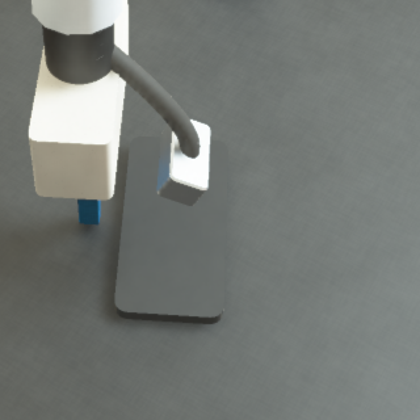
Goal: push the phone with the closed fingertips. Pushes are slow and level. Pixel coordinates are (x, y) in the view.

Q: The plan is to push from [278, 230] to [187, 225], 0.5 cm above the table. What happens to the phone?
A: It slides along with almost no turn.
